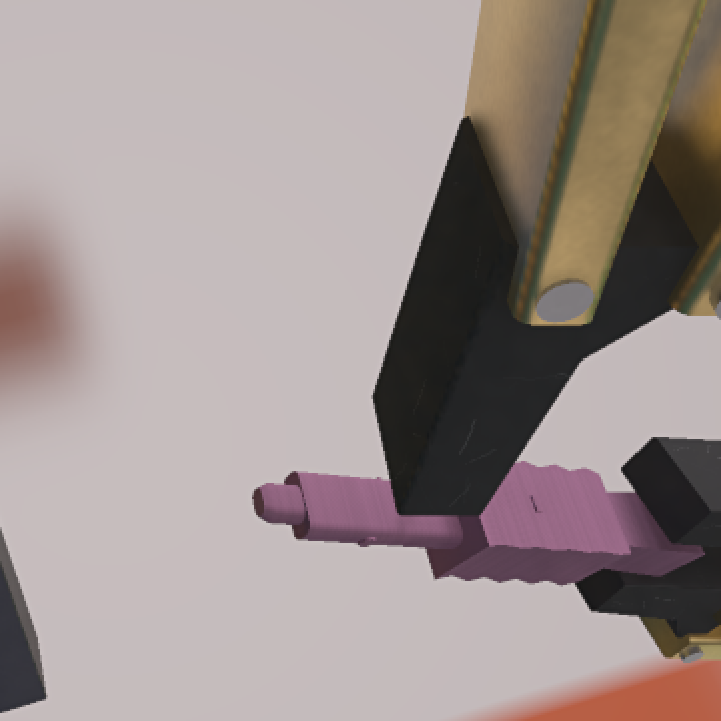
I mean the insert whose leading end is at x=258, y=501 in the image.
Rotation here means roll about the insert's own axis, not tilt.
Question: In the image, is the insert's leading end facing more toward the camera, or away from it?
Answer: Toward
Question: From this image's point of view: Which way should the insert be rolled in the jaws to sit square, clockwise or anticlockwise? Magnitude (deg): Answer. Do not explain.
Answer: 12° anticlockwise
